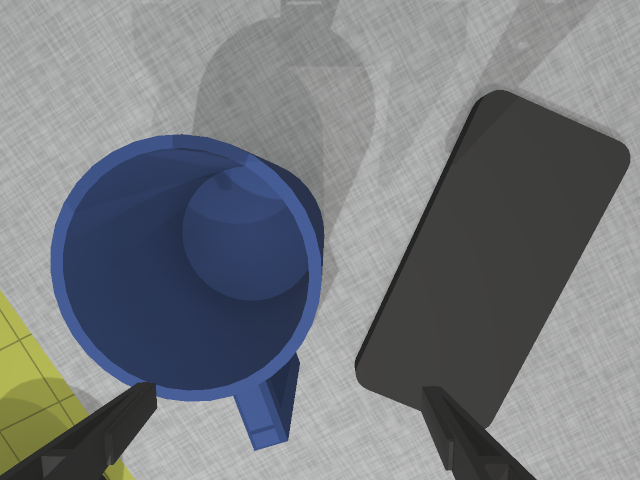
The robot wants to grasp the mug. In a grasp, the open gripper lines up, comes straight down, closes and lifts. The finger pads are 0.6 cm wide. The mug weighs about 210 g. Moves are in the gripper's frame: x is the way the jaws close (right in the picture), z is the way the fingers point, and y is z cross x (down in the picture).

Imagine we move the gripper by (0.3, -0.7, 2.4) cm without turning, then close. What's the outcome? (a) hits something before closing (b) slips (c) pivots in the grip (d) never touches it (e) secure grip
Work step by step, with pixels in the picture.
Open fingertips: (201, 329) and (411, 331)
Their height above the table: 8.4 cm
Way in: clear.
The fingers overlap it by 0.6 cm from their tips.
Width at the pads: 0.6 cm
Once gripped, the pads press on it head-on.
Weight: about 210 g
Center of mass: (237, 260), 3.1 cm horizontally from the middle of where it's gripped
The pads can hold that.
Answer: e

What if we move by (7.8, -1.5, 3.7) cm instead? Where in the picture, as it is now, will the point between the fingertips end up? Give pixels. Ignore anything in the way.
(540, 294)

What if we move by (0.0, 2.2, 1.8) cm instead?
(295, 433)

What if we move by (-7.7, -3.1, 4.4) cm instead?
(76, 237)

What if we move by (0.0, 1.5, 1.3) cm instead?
(293, 420)

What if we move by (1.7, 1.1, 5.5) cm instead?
(348, 345)
